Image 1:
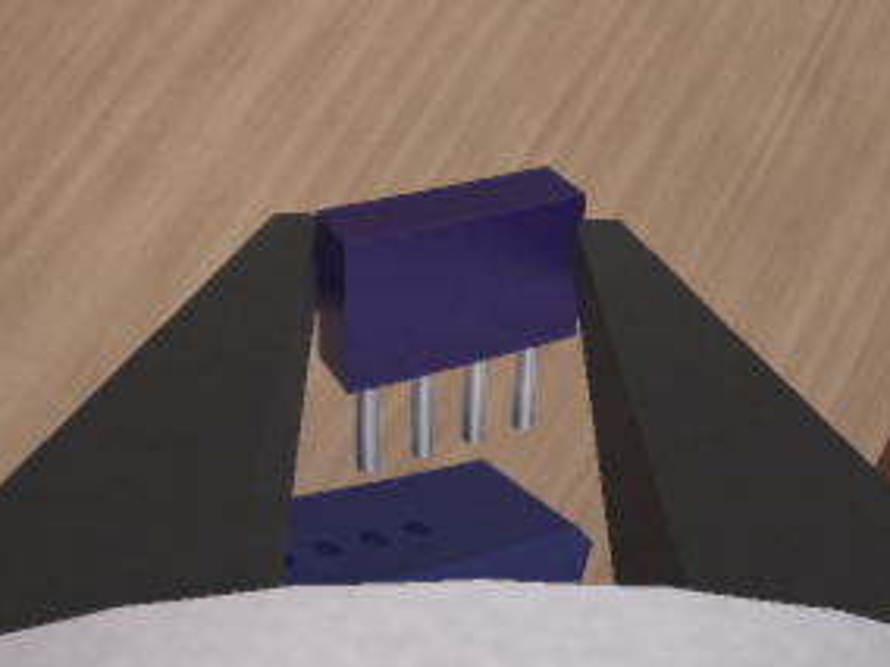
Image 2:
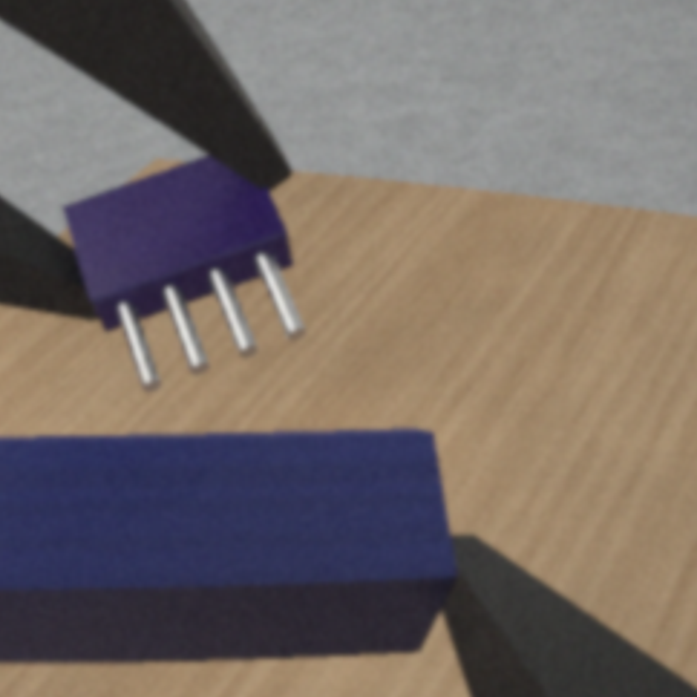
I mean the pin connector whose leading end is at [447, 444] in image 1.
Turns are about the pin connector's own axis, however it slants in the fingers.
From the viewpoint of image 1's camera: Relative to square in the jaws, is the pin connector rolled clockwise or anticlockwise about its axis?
Anticlockwise

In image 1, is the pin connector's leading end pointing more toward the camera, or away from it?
Away

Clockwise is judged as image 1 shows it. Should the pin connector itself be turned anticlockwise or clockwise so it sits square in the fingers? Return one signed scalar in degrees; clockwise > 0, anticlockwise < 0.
27

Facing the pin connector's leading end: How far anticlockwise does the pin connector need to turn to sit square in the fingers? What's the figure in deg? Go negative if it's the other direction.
27
